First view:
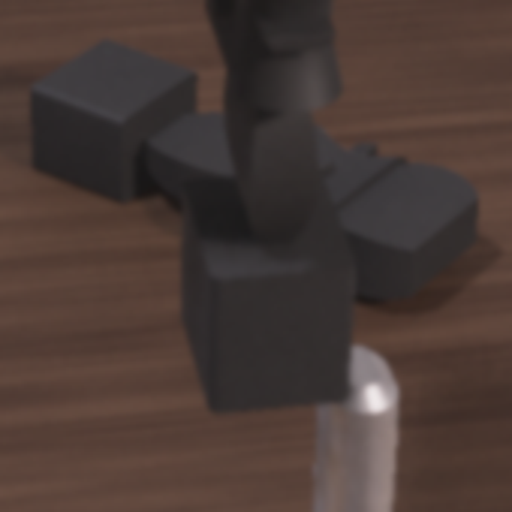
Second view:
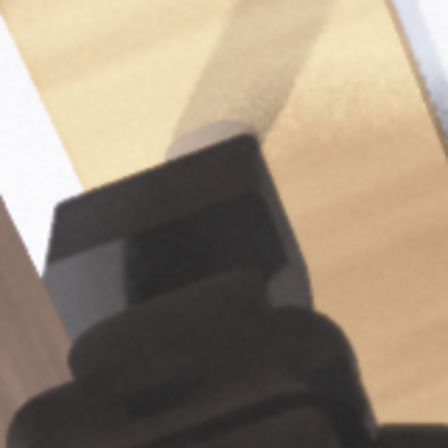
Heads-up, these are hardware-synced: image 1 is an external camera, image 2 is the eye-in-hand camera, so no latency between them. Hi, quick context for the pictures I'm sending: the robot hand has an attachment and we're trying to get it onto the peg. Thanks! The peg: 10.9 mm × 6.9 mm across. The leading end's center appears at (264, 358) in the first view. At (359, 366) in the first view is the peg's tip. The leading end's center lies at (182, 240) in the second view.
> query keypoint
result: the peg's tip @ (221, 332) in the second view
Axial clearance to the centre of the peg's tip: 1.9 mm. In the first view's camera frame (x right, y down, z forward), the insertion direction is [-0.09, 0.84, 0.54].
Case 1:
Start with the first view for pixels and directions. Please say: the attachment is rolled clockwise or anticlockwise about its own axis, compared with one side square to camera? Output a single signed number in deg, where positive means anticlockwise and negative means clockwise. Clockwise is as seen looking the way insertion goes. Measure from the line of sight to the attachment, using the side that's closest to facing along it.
11
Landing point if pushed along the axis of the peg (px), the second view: (182, 232)
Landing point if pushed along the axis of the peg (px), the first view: (263, 374)
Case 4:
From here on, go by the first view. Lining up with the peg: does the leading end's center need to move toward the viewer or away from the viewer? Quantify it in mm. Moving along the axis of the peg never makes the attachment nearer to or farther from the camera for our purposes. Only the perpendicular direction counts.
1.9 mm away
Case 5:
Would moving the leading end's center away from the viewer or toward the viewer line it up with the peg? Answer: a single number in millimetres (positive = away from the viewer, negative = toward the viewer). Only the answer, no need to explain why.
1.9
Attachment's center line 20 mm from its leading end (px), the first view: (268, 186)
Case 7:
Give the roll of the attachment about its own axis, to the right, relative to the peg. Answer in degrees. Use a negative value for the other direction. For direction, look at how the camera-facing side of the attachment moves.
-2
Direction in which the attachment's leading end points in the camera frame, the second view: [-0.08, -0.35, 0.93]
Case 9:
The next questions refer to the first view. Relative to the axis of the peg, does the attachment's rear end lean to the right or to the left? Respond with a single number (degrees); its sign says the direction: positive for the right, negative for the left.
0
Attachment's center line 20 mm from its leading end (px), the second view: (182, 329)
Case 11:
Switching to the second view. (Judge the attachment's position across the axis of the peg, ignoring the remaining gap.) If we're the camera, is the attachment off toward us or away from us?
toward us
